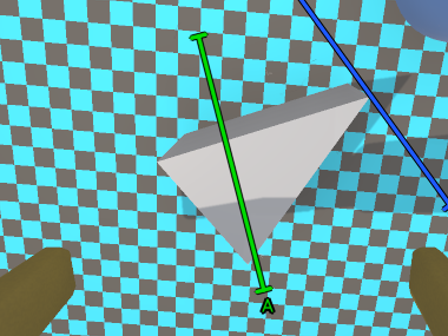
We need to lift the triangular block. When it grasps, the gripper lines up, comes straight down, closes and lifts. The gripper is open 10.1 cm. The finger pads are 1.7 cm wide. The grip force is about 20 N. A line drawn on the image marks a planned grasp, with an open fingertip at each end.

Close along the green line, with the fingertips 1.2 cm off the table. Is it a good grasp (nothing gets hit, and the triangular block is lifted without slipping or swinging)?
Yes.
